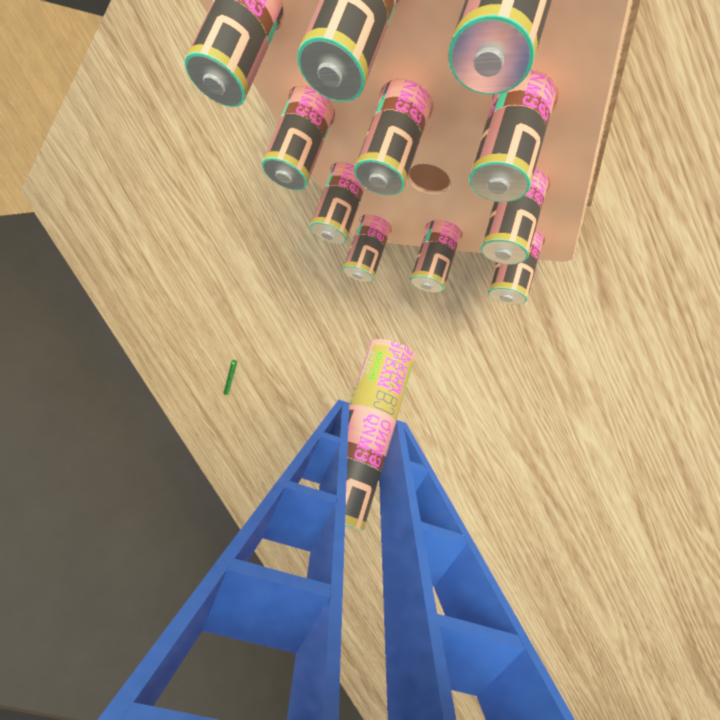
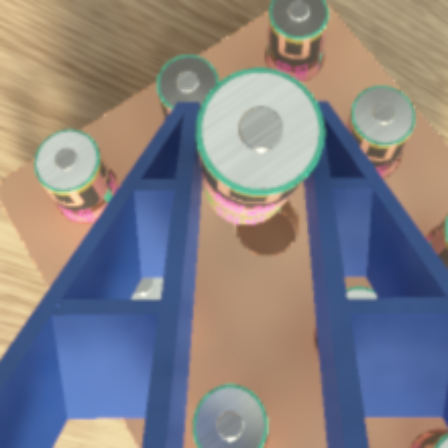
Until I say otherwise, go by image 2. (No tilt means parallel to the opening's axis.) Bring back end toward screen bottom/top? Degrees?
Toward screen top, 10°
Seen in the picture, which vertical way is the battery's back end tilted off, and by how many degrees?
Down, 10°
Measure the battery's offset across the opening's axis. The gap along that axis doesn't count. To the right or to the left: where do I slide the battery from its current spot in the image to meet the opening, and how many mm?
To the right, 5.6 mm
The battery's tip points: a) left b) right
a
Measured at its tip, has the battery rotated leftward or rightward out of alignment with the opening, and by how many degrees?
Leftward, 2°
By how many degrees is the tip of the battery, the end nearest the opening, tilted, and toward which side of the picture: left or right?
2° to the left
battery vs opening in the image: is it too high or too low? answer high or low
low
